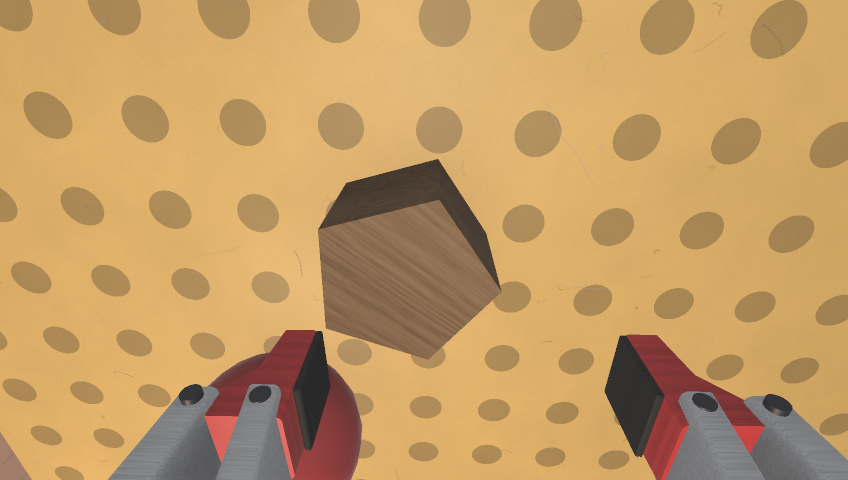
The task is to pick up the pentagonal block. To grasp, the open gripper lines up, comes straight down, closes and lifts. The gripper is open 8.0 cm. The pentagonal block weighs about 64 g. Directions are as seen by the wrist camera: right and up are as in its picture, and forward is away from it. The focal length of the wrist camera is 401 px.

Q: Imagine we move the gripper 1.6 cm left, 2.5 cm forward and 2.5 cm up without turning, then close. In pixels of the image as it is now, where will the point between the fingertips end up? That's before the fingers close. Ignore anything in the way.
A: [414, 266]

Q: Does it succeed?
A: Yes.

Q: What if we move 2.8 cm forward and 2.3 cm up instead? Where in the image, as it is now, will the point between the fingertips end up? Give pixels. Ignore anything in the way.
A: [458, 270]

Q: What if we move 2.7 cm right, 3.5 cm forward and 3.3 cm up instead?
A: [529, 244]
